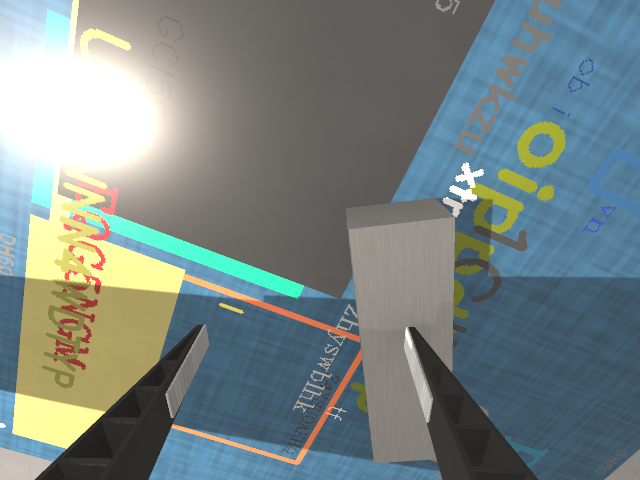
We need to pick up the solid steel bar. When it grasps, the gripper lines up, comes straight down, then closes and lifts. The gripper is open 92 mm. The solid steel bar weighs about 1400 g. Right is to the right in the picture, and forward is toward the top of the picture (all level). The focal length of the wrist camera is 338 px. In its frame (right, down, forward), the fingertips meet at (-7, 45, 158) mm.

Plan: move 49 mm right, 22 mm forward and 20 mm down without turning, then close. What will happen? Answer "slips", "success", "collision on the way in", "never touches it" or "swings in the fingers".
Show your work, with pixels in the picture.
Open fingertips: (314, 273) and (501, 275)
Their height above the table: 11 mm
Way in: clear.
The fingers overlap it by 18 mm from their tips.
Width at the pads: 43 mm
Once gripped, the pads press on it about 5° from head-on.
Weight: about 1400 g
Center of mass: (401, 342), 39 mm horizontally from the middle of where it's gripped
That's more twist than the pads can resist.
Answer: swings in the fingers

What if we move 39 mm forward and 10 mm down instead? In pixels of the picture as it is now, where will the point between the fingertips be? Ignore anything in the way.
(305, 252)

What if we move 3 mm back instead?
(305, 341)
